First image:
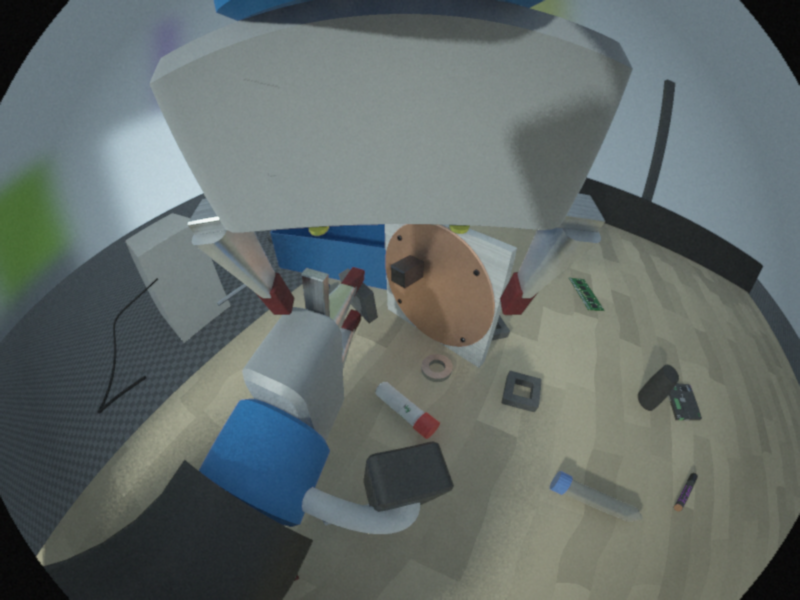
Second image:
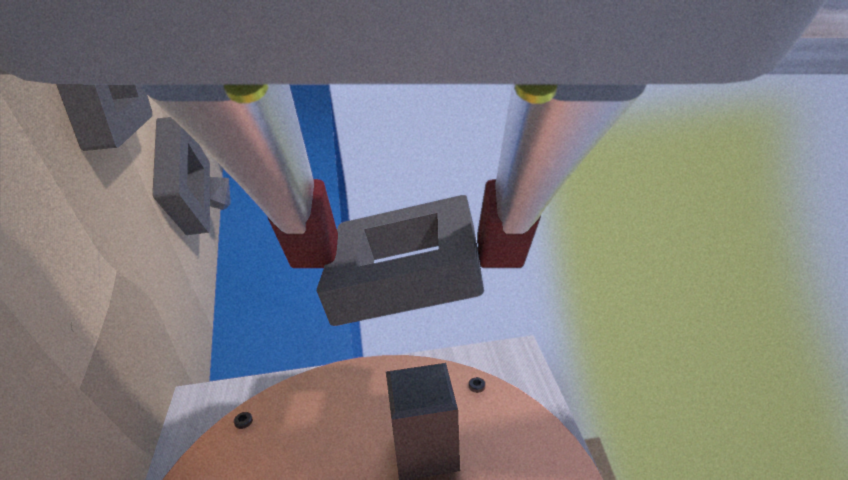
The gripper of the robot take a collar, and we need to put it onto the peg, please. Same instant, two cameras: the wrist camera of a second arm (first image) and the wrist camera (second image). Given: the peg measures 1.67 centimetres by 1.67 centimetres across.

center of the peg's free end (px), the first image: (396, 277)
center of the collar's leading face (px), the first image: (363, 293)
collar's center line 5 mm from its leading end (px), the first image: (358, 296)
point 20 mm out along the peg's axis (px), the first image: (379, 287)
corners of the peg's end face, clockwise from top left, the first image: (390, 267), (402, 273), (402, 287), (391, 280)
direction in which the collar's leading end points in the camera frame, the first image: [0.75, -0.54, 0.39]
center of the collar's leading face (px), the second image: (408, 271)
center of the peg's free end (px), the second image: (419, 386)
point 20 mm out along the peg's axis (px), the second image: (415, 326)
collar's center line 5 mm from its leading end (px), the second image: (403, 253)
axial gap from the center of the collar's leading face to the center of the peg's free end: 33.7 mm
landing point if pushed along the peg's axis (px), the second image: (417, 376)
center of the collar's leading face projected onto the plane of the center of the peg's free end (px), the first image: (393, 275)
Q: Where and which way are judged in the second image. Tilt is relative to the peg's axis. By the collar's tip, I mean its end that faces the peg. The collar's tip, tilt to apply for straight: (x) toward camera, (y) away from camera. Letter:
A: y
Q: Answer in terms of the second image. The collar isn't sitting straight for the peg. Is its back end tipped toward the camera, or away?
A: Away
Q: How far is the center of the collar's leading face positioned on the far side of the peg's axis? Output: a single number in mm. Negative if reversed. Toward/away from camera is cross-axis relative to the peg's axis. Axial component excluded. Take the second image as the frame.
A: 3.6
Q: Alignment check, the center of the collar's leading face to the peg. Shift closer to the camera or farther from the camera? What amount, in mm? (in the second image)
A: closer, 3.6 mm
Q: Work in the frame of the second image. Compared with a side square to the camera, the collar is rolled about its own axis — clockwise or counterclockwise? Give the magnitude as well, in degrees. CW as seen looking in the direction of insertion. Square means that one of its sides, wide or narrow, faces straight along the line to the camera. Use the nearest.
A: clockwise, 11°
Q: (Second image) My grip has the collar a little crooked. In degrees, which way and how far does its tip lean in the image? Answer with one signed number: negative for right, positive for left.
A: -11°
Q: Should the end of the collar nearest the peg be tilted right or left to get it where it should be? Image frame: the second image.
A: left
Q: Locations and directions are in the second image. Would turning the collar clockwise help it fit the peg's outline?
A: No.
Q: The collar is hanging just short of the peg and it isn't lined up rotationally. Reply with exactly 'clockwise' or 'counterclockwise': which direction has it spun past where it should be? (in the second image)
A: clockwise
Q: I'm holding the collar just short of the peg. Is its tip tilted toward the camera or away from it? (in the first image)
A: Toward the camera.
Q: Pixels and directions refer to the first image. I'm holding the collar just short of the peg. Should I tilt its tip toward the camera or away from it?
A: Away from the camera.
